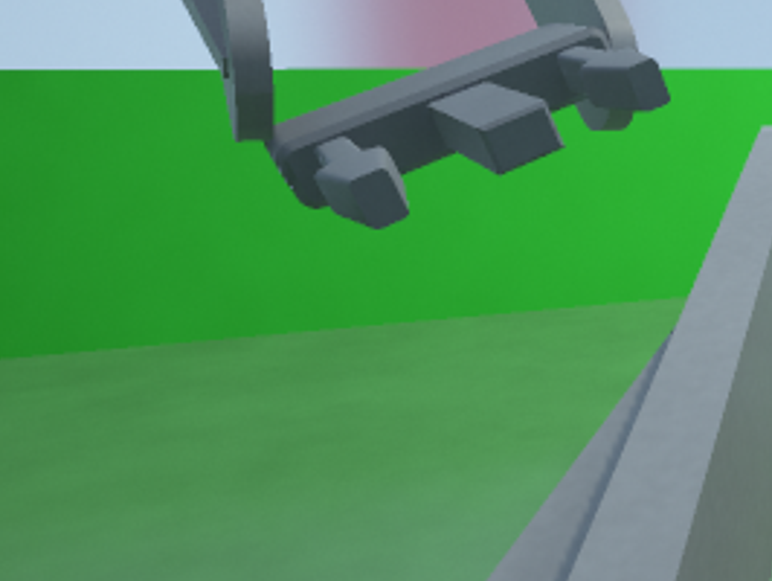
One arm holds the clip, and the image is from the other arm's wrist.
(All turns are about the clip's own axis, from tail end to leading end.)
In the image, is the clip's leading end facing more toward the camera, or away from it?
toward

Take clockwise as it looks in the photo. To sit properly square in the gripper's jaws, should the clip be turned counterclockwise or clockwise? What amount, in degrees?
22° clockwise

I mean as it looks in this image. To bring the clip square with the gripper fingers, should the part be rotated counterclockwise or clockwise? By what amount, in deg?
22° clockwise
